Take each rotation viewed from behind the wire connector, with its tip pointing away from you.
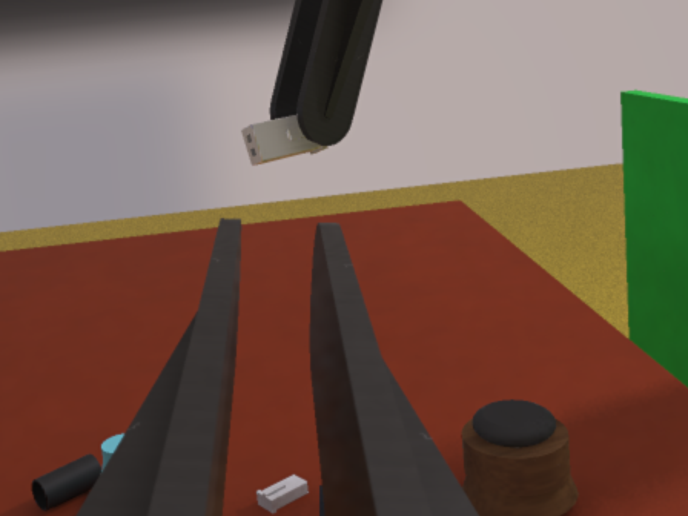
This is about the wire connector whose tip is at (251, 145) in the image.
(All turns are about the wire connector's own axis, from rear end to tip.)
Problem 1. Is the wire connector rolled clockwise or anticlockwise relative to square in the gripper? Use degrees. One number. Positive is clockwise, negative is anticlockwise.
17.6
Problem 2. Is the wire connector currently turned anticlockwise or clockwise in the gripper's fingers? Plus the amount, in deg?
Clockwise, 17.6 deg
